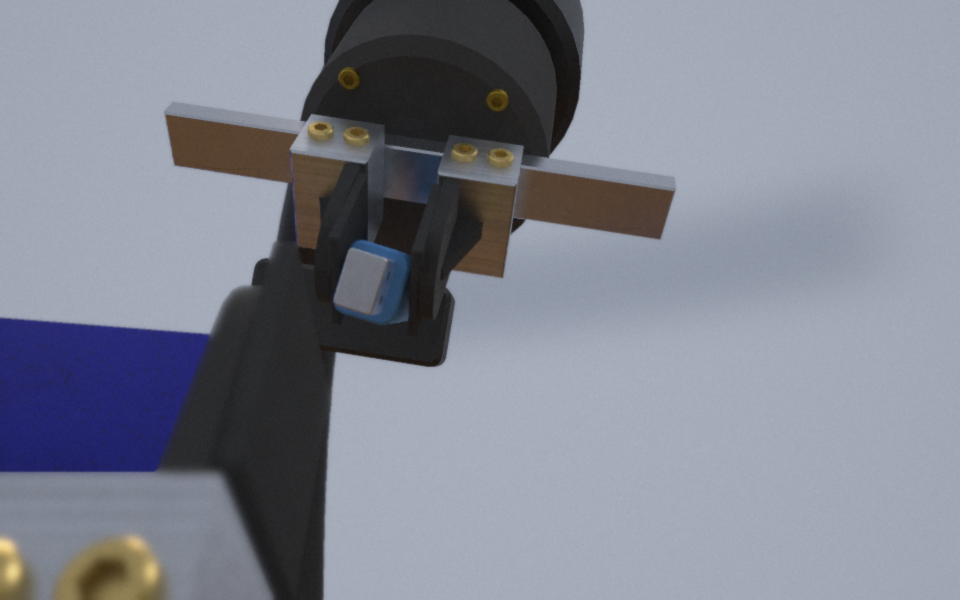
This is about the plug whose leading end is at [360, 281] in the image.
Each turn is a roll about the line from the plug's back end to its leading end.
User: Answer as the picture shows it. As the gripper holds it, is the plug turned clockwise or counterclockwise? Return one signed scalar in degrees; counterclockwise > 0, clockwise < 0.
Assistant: -8
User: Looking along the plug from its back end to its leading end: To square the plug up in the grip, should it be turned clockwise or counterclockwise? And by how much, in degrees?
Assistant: clockwise, 8 deg
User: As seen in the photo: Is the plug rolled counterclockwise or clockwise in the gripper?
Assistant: clockwise
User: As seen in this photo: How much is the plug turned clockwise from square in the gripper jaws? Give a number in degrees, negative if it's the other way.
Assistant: +8
